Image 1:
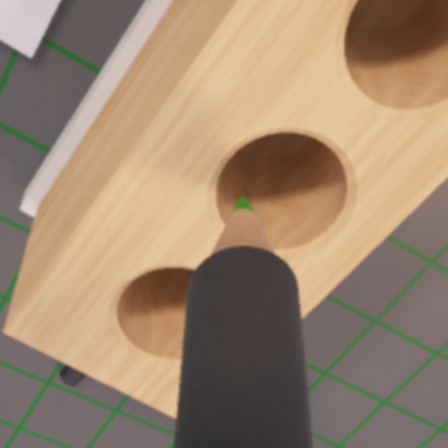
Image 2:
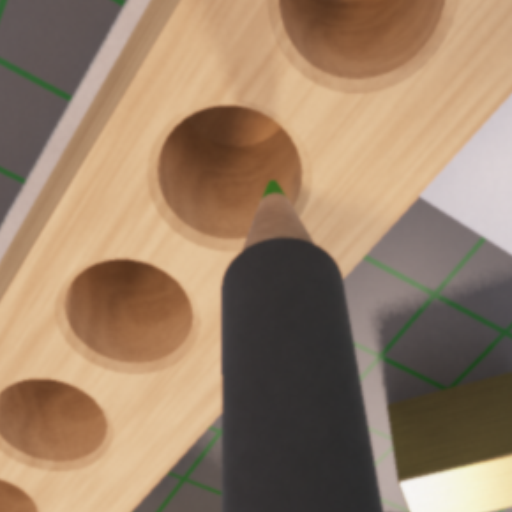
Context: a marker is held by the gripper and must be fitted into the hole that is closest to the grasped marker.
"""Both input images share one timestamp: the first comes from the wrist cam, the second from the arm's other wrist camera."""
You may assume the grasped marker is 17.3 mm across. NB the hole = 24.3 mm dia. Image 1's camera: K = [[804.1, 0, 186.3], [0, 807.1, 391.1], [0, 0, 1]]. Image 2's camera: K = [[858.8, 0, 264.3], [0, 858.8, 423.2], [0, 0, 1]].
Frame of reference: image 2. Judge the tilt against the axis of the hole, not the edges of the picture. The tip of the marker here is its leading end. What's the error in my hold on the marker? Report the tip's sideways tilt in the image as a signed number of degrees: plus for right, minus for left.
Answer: -3°
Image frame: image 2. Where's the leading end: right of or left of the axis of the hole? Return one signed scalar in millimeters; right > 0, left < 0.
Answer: +7
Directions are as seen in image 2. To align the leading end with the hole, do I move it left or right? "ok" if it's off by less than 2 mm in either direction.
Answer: Left
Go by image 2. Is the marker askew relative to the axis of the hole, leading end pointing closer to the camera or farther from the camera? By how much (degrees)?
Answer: Closer, 2°
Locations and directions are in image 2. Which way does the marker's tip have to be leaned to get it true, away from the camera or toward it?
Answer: Away
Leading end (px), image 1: (243, 201)
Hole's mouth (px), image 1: (281, 198)
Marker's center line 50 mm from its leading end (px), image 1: (243, 383)
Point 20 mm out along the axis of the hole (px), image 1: (291, 261)
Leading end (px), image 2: (272, 184)
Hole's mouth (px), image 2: (229, 180)
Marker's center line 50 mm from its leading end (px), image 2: (291, 390)
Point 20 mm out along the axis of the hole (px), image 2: (225, 245)
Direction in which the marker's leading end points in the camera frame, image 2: [-0.04, -0.71, 0.71]
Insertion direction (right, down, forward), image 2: [0.00, -0.69, 0.73]
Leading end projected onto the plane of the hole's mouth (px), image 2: (272, 180)
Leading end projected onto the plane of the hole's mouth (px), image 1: (242, 198)
